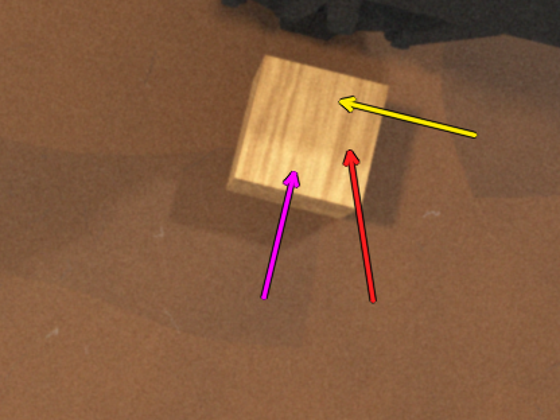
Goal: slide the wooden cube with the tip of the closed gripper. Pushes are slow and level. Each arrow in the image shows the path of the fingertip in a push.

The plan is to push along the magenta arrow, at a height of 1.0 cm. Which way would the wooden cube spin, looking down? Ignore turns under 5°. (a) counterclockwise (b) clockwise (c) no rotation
c
